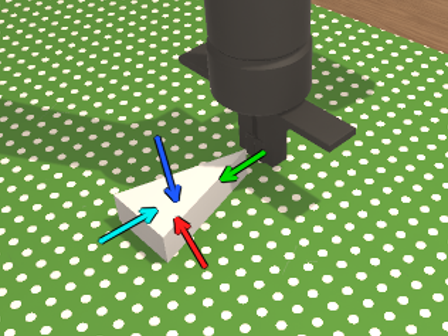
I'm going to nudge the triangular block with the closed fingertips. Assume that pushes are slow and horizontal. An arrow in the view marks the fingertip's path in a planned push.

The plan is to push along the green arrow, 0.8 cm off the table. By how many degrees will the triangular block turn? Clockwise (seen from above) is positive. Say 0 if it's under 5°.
0
